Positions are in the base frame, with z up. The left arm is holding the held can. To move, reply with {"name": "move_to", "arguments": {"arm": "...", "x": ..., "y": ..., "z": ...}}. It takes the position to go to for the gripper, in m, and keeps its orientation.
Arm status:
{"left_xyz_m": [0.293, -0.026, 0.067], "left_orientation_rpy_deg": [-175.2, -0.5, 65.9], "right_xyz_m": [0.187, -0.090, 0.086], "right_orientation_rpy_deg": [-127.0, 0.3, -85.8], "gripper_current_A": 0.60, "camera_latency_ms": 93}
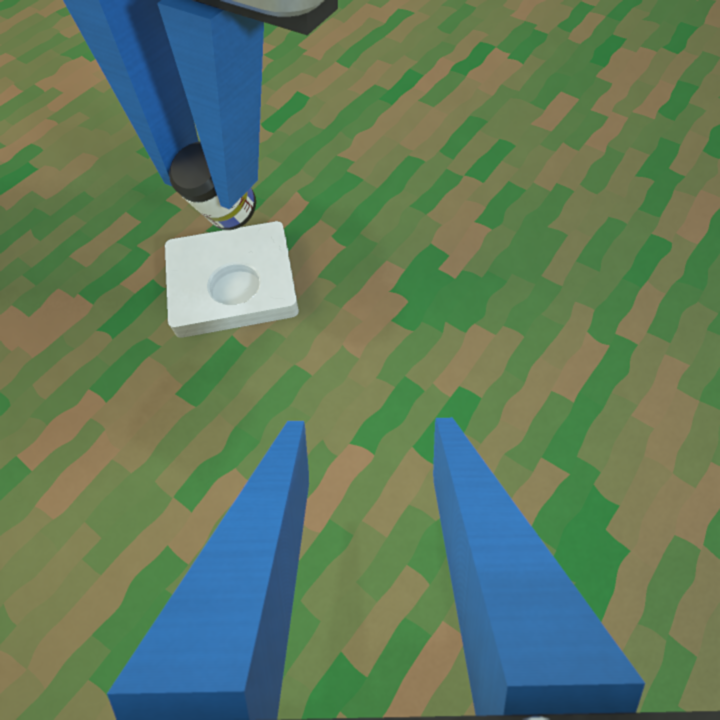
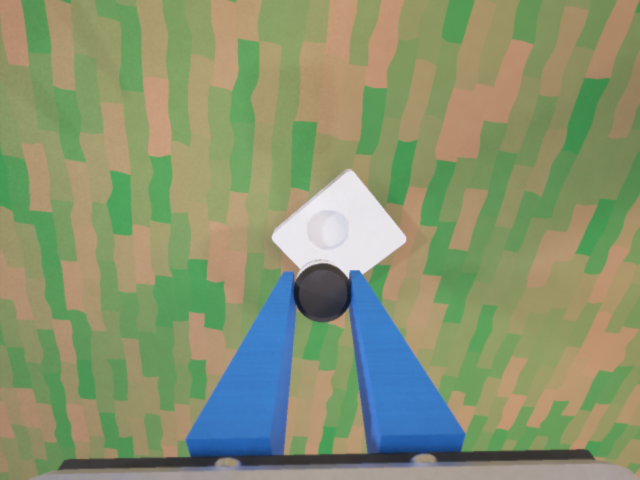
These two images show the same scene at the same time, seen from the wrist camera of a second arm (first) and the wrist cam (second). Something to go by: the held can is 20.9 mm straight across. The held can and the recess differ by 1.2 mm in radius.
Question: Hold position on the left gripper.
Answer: {"name": "move_to", "arguments": {"arm": "left", "x": 0.293, "y": -0.026, "z": 0.067}}
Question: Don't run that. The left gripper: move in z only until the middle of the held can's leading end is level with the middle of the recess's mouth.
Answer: {"name": "move_to", "arguments": {"arm": "left", "x": 0.293, "y": -0.026, "z": 0.026}}
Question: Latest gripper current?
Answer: 0.60 A
